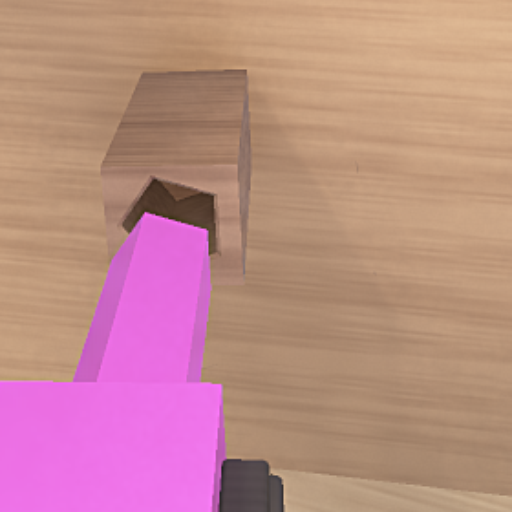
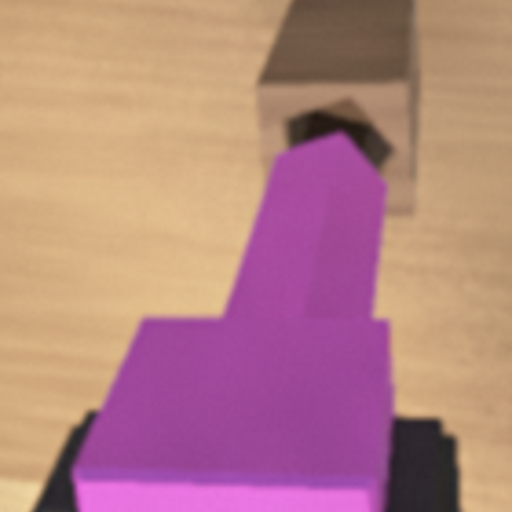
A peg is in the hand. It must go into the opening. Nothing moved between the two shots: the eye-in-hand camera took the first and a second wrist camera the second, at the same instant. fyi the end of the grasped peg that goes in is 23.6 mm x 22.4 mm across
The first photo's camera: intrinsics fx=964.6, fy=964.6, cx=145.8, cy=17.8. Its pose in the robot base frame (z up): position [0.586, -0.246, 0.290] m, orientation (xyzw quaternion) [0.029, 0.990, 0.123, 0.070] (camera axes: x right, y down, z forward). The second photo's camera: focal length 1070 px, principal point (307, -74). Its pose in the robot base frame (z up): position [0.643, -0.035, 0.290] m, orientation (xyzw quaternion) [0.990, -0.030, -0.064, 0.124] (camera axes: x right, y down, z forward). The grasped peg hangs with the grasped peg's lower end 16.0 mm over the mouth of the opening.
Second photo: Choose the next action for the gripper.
It's lined up and straight, so slide it straight in.
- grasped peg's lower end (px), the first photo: (165, 259)
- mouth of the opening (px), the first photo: (172, 226)
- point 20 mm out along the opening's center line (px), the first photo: (163, 267)
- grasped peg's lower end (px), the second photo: (327, 185)
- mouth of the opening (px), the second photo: (335, 151)
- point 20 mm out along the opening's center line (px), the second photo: (325, 196)
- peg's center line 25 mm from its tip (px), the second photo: (313, 251)
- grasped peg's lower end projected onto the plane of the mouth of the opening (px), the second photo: (334, 150)
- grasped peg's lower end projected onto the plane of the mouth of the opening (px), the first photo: (172, 227)
